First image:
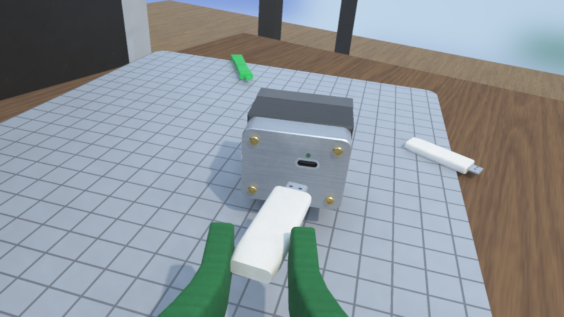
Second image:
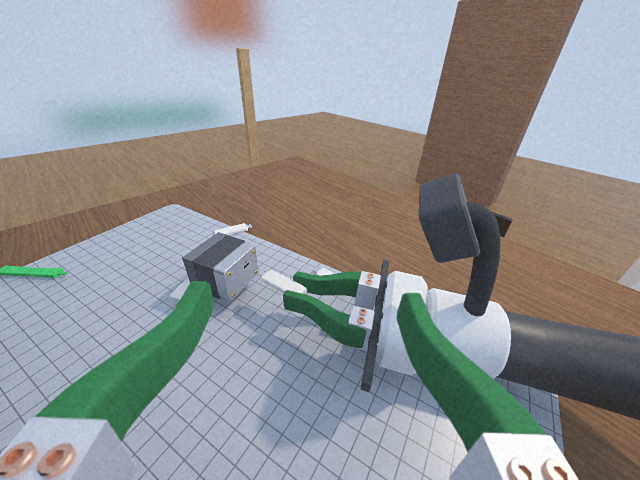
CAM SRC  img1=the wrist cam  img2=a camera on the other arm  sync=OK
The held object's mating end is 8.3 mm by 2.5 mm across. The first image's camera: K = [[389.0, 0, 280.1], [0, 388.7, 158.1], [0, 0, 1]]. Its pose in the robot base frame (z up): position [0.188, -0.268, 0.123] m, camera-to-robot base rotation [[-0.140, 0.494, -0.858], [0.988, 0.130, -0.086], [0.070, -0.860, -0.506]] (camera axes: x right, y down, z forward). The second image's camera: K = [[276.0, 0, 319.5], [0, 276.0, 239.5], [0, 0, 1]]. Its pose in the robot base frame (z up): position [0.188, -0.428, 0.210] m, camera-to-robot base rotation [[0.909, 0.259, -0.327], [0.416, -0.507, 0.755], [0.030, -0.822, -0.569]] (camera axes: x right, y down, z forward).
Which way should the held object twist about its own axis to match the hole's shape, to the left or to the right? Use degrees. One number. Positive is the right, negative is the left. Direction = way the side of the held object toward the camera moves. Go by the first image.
0

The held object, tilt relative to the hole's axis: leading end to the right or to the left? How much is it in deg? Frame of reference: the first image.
11° right

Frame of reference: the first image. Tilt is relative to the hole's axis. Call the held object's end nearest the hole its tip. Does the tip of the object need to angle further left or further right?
Further left

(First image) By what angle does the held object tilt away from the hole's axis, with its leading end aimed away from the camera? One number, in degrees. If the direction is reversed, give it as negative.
+1

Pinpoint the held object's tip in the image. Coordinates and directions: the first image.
(297, 185)

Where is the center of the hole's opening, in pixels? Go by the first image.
(307, 163)

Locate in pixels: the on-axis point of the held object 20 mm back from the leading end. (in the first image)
(281, 214)

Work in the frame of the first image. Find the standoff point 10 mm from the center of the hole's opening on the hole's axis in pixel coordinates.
(305, 176)

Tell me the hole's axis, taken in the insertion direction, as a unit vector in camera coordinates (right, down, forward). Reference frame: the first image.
[0.14, -0.49, 0.86]

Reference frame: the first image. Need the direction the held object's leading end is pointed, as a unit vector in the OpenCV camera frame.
[0.31, -0.44, 0.84]

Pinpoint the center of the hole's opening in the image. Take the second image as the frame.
(246, 265)

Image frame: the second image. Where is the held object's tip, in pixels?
(260, 272)

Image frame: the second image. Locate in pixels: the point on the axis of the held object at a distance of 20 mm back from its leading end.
(277, 280)

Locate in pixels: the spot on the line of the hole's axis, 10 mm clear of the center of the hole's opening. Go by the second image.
(254, 268)

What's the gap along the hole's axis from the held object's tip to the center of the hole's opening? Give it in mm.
18 mm

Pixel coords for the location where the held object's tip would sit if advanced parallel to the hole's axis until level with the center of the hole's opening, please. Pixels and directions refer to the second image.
(244, 266)

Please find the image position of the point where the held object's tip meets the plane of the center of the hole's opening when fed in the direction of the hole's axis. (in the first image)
(302, 162)

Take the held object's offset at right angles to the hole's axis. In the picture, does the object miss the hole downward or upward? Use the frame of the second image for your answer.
It misses downward in the picture.

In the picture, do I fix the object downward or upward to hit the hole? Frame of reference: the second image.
Fix it upward in the picture.
